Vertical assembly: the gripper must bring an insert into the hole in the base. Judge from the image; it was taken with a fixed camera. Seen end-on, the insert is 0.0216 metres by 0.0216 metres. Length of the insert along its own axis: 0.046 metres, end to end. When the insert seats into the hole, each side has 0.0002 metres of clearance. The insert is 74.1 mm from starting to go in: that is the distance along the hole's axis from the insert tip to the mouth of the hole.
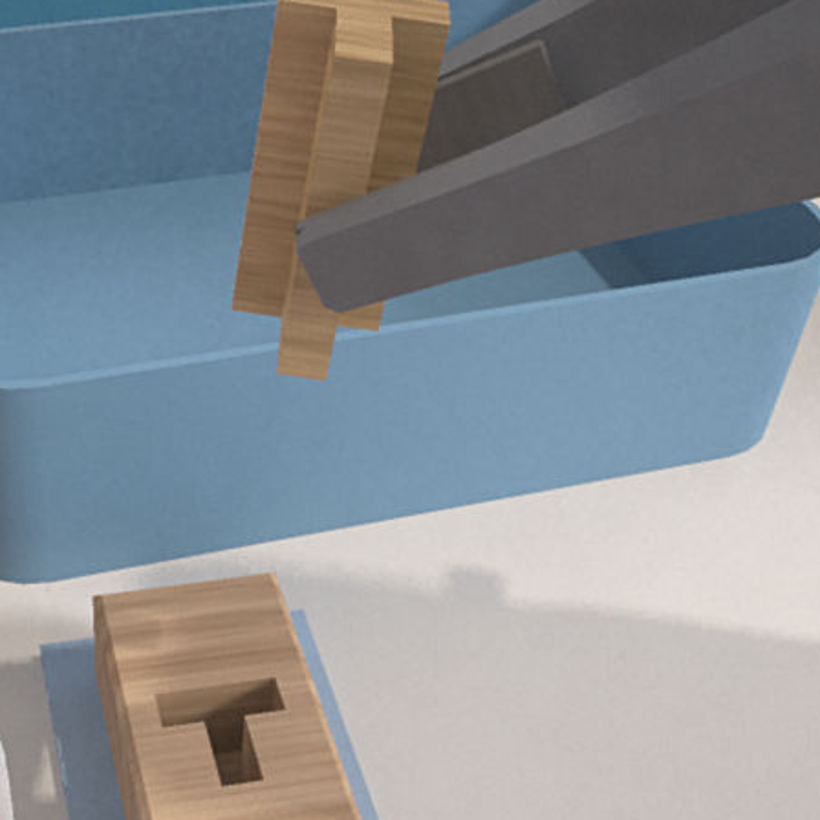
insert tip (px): x=303, y=334
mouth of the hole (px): x=228, y=733
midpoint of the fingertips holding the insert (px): x=313, y=216
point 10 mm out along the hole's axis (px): x=230, y=695
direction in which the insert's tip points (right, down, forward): [-0.11, 0.73, 0.68]
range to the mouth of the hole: 25.4 cm
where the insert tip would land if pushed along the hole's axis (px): x=272, y=677
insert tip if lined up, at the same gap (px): x=249, y=388
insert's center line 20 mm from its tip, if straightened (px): x=315, y=210
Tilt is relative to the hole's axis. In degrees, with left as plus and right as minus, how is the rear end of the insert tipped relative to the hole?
-5°
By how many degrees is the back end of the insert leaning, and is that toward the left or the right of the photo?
5°, toward the right.
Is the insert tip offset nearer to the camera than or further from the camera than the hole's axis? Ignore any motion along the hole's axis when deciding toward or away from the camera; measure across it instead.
further
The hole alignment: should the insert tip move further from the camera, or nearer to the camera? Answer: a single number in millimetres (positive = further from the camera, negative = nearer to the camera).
-13.6
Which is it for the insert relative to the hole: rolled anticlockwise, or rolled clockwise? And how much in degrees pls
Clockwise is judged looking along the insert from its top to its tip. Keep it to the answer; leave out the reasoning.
clockwise, 17 degrees
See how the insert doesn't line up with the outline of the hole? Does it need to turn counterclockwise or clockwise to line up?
counterclockwise
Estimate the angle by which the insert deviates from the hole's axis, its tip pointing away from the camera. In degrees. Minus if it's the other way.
-2
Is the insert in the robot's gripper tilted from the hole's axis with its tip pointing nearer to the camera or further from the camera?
nearer
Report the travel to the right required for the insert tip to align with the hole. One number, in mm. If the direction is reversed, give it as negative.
-7.0
